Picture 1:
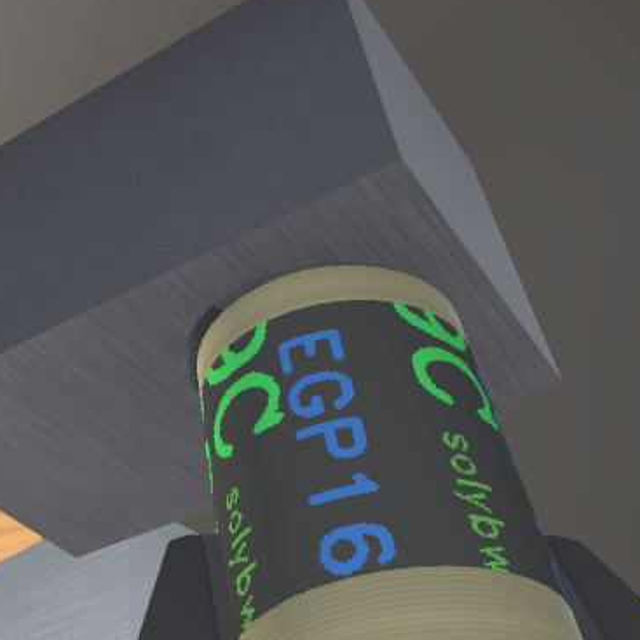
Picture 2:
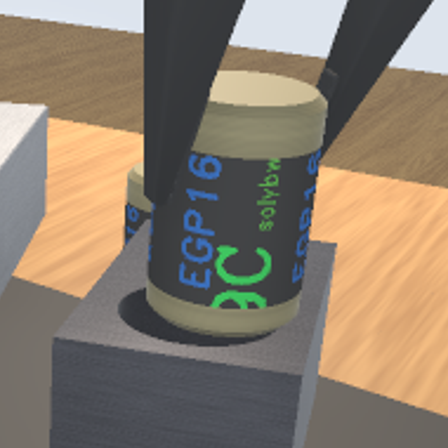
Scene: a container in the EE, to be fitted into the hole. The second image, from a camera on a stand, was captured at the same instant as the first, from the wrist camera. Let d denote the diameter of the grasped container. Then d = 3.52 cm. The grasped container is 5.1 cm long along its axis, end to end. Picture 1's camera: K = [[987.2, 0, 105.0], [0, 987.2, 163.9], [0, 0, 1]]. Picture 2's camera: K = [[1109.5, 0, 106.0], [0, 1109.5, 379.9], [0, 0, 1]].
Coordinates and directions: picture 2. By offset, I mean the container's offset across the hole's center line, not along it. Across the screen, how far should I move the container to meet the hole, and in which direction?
5 mm to the left

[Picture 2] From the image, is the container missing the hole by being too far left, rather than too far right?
No

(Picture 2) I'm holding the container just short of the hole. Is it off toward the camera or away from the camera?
It's off toward the camera.

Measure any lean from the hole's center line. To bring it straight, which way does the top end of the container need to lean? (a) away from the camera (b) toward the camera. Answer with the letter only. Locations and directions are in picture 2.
a

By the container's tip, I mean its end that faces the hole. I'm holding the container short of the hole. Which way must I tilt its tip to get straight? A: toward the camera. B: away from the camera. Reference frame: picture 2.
A

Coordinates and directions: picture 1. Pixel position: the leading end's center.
[324, 344]

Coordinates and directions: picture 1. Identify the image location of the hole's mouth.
[318, 353]

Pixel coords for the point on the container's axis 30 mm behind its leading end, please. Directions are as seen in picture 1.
[376, 554]

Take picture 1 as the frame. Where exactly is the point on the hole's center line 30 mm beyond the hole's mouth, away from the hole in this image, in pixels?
[359, 555]

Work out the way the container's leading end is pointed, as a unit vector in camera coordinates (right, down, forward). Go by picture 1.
[-0.03, -0.65, 0.76]

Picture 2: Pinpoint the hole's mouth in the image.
[198, 312]

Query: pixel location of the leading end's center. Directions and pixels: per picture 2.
[221, 307]

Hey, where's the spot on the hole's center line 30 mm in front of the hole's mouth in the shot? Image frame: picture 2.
[209, 189]

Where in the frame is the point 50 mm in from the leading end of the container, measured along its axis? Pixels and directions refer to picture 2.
[244, 90]

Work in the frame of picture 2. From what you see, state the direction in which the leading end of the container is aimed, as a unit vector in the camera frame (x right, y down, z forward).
[-0.05, 0.88, 0.47]

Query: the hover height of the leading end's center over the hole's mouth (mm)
4 mm

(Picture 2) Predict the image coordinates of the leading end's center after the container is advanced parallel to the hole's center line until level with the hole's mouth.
[219, 321]

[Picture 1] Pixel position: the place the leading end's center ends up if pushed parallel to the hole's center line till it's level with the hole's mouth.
[320, 323]

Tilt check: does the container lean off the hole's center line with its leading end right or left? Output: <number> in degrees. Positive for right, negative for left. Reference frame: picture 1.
-1

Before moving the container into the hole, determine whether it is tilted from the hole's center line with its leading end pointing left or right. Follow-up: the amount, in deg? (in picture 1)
Left, 1 deg
